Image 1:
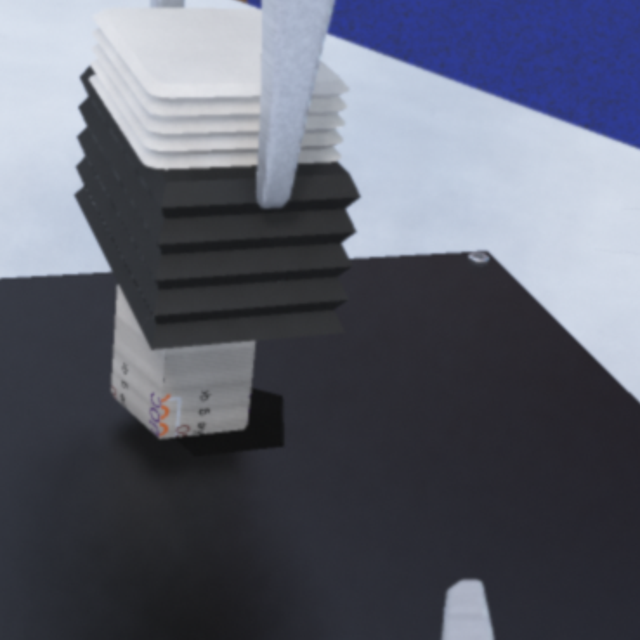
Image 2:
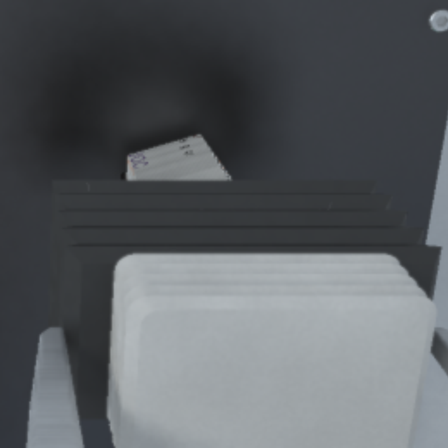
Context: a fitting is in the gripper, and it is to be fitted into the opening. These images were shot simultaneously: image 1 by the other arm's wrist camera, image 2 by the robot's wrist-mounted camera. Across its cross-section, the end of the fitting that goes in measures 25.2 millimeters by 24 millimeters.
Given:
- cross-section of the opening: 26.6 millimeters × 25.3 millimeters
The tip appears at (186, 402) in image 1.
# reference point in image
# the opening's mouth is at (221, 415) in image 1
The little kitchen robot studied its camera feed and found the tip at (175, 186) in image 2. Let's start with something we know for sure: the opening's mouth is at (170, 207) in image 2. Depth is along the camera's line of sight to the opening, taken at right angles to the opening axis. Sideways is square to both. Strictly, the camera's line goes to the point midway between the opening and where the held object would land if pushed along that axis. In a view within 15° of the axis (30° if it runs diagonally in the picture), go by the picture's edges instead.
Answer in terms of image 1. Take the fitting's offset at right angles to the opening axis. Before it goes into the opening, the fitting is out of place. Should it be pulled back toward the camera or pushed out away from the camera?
Pushed out
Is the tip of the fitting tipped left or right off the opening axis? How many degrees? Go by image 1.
Right, 1 degree
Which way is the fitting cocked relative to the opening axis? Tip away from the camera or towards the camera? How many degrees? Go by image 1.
Towards, 1 degree
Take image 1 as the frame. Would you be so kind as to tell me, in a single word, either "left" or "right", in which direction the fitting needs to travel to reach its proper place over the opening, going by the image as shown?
right
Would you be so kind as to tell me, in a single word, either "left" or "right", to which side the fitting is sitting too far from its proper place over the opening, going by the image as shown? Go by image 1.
left
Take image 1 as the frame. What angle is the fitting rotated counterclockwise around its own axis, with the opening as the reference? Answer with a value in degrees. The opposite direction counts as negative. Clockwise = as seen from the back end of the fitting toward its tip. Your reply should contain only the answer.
0
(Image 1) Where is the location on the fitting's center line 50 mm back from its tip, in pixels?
(207, 138)
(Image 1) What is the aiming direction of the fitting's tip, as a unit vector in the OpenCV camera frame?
[-0.10, 0.94, 0.34]
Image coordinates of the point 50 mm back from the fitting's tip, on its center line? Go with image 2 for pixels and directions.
(242, 328)
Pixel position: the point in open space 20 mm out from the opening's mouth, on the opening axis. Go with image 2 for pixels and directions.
(189, 256)
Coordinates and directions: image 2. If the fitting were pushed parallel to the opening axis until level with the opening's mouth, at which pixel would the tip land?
(172, 179)
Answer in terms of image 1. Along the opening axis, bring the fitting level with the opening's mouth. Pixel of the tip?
(184, 419)
